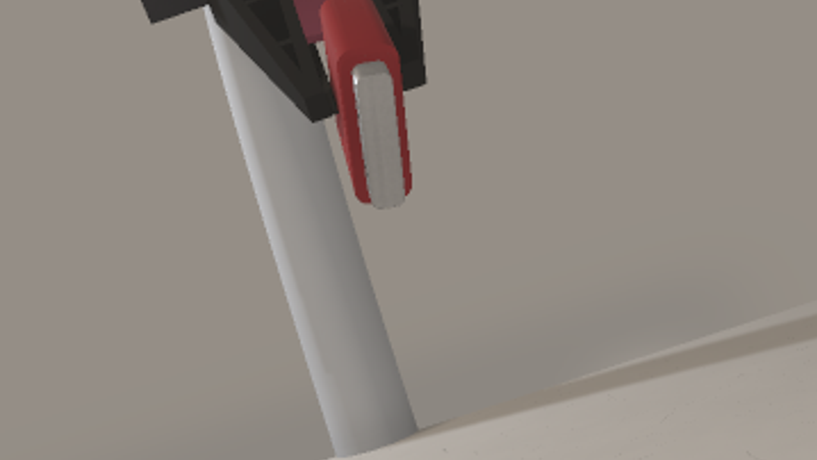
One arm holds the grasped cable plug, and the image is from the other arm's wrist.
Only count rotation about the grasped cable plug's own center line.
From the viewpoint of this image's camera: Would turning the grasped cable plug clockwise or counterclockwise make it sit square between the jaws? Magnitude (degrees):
Counterclockwise, 9 degrees
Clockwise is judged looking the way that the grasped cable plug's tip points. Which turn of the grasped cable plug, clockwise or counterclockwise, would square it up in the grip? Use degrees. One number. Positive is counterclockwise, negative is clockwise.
-9
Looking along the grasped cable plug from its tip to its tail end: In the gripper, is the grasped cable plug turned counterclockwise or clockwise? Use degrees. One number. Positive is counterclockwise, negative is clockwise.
-9
